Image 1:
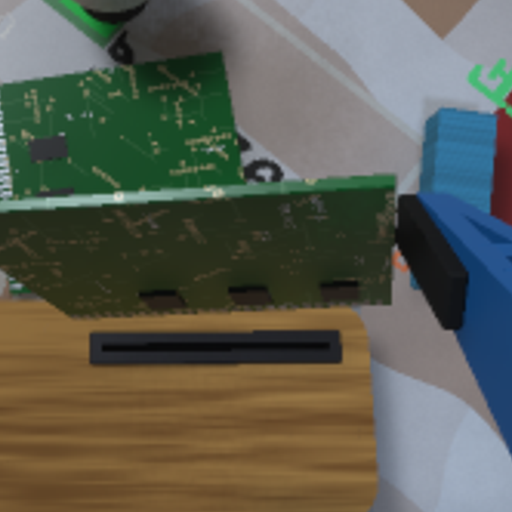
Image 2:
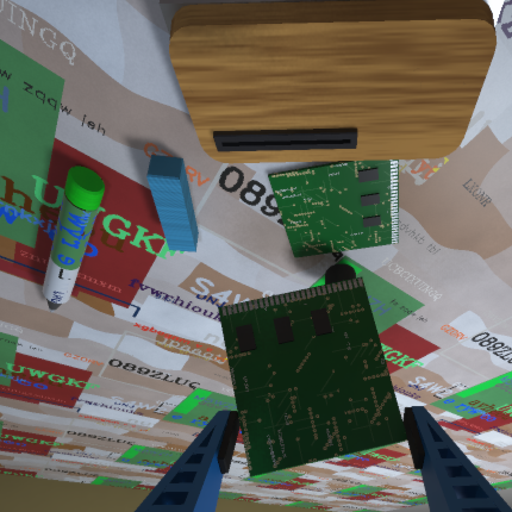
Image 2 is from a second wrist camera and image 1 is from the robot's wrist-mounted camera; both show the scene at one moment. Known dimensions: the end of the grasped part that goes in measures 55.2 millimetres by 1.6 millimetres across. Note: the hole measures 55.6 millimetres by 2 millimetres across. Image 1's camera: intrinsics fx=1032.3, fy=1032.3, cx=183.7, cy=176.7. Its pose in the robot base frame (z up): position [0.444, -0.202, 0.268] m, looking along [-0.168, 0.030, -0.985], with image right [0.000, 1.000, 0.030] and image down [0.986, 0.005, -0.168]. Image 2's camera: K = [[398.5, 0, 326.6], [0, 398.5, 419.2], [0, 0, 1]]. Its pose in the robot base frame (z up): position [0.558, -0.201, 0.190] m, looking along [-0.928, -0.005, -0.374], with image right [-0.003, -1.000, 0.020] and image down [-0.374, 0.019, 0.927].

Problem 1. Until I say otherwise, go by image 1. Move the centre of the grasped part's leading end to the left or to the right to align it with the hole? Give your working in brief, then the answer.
Leading end at [228, 308], hole at [216, 346]
Gap along the axis ≈ 75.1 mm
Pushed straight in, it lands at [206, 371]
Its miss has a component of 9.9 px to the left
Scale that way ≈ 4.12 px/mm
Offset = 9.9 / 4.12 = 2.4 mm
So: Right
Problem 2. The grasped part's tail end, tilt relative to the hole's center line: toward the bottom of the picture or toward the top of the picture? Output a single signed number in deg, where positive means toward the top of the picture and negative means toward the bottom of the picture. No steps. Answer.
0
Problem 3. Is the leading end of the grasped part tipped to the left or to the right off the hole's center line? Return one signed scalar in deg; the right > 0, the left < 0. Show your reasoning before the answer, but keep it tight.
Leading end at [228, 308]
50 mm back along its center line: [174, 229]
If it were straight, that would be at [255, 228]
The difference has a component of 81.1 px to the left
At about 7.86 px/mm, that's 81.1 / 7.86 = 10.3 mm
Its tail end leans asin(10.3 / 50) = 12° that way, so its leading end points to the right
So: +12
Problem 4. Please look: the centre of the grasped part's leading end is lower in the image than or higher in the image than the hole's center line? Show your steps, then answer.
Leading end at [228, 308], hole at [216, 346]
Gap along the axis ≈ 75.1 mm
Pushed straight in, it lands at [206, 371]
Its miss has a component of 24.4 px toward the bottom of the picture
Scale that way ≈ 4.14 px/mm
Offset = 24.4 / 4.14 = 5.9 mm
So: Lower
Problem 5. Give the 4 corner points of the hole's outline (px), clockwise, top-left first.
[103, 343], [328, 341], [328, 350], [103, 351]
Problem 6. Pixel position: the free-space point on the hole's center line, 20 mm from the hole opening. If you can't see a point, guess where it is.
[221, 331]
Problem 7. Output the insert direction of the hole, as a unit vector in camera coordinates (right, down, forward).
[-0.03, 0.32, 0.95]
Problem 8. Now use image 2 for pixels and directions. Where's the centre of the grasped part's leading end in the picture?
[290, 292]
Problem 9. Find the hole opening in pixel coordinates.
[286, 143]
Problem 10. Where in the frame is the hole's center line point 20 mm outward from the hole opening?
[286, 181]
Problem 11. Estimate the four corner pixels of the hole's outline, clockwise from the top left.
[222, 142], [349, 139], [349, 143], [223, 146]
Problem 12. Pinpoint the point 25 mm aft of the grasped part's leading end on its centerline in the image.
[305, 353]
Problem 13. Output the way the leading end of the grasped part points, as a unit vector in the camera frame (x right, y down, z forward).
[-0.23, -0.95, 0.22]
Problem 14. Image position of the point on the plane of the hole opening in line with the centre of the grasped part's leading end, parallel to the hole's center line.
[290, 130]
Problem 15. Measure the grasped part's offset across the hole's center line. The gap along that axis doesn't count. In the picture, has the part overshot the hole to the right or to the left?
It has overshot to the right.
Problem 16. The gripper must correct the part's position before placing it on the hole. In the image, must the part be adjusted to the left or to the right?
To the left
